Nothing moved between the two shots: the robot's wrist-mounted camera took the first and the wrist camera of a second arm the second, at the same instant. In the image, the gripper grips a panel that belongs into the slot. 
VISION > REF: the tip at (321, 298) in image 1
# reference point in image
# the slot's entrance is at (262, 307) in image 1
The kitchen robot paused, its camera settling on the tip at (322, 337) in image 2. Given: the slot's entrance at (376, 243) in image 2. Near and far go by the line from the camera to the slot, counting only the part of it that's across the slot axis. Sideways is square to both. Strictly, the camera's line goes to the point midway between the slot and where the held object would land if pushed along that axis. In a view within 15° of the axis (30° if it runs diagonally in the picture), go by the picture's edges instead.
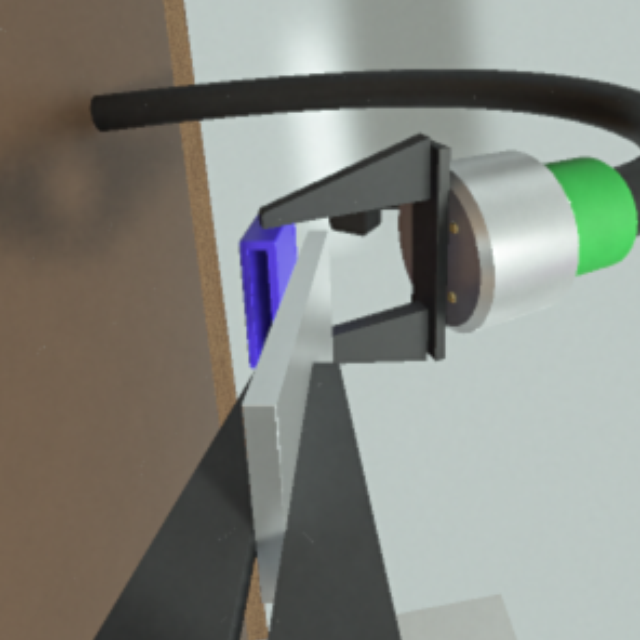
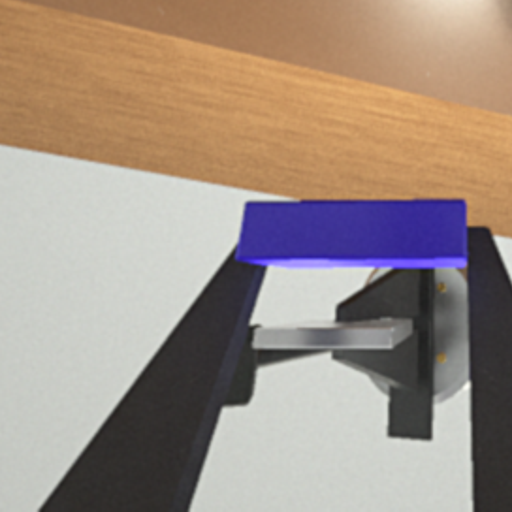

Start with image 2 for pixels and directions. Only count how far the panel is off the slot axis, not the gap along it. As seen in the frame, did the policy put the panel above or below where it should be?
Below

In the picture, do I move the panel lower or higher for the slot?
Move it higher in the picture.

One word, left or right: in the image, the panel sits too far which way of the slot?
left

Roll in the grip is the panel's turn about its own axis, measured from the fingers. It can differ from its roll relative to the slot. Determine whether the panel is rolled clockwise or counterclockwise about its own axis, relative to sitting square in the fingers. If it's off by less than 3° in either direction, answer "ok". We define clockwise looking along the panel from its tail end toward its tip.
ok

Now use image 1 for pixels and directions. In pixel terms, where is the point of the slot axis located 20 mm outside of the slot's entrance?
(248, 338)

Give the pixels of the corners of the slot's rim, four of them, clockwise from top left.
(248, 250), (266, 250), (274, 361), (257, 361)

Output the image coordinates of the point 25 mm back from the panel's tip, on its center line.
(309, 345)

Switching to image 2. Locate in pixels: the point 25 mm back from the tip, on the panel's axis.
(339, 333)

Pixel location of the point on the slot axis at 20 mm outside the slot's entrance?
(385, 248)

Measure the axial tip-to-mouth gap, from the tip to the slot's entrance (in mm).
29.9 mm

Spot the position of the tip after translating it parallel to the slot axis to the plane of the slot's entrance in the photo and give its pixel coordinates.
(296, 346)

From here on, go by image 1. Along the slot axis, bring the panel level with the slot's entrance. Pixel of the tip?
(332, 256)
